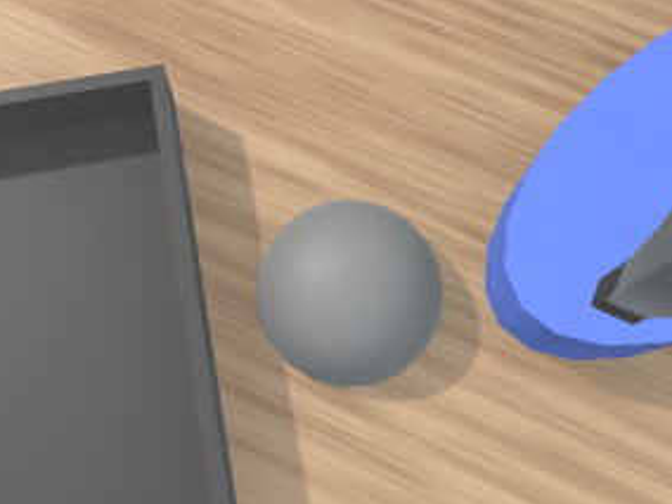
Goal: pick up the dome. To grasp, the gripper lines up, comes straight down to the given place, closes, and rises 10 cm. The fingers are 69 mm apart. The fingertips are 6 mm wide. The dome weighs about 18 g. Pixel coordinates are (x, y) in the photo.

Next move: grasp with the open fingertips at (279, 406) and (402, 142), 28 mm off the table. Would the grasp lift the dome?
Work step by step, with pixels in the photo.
Way in: clear.
Between the pads: nothing. They close 3 mm short of it.
Answer: No.
